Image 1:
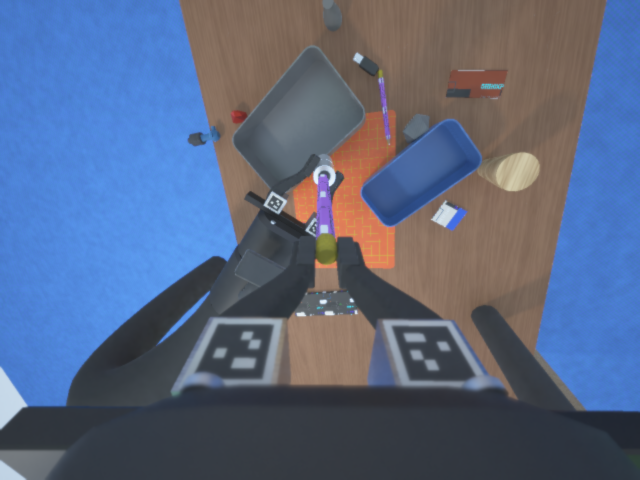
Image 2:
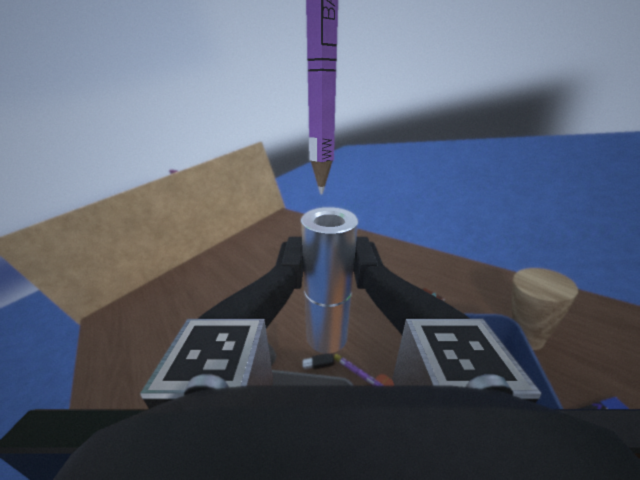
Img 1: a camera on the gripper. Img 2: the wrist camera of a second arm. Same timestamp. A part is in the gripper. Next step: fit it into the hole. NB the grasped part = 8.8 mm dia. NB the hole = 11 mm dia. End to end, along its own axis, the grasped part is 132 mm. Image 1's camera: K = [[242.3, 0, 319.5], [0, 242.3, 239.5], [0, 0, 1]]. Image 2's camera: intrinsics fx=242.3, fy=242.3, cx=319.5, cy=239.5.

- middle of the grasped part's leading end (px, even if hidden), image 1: [323, 175]
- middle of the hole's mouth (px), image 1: [324, 176]
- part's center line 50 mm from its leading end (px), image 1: [323, 193]
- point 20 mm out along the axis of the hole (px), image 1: [324, 182]
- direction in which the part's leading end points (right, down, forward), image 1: [0.00, -0.47, 0.88]
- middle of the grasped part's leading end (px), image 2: [321, 193]
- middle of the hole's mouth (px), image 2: [329, 218]
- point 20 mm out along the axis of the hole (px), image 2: [330, 160]
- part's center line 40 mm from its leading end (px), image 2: [322, 45]
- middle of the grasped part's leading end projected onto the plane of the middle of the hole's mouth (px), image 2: [321, 216]
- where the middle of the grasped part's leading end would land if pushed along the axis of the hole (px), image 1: [322, 173]

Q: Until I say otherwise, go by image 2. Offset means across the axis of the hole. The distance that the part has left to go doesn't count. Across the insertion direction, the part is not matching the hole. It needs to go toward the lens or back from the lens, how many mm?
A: Toward the lens, 2 mm.

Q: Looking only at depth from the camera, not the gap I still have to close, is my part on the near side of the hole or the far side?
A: It's on the far side.

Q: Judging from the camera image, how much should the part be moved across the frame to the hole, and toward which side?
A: 3 mm toward the right

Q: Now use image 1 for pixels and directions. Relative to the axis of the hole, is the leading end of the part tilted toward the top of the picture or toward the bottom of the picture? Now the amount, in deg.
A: 0°
